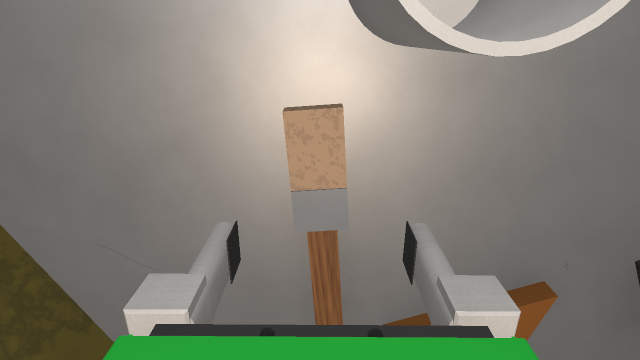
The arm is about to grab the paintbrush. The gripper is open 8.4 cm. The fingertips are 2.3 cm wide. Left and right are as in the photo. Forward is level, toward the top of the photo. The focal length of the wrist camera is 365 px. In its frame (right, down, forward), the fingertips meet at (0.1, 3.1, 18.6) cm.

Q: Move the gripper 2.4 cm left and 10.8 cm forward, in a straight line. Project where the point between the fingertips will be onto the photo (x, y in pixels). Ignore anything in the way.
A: (262, 7)

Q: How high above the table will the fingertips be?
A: 4.0 cm

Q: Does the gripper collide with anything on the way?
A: Yes.

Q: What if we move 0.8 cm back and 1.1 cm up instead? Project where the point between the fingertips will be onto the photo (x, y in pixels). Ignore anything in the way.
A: (321, 266)

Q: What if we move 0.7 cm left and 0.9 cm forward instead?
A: (307, 225)

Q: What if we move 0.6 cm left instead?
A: (309, 240)

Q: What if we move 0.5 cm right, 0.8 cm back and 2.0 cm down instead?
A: (330, 235)

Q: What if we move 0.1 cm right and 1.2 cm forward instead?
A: (322, 219)

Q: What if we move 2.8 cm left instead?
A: (265, 240)
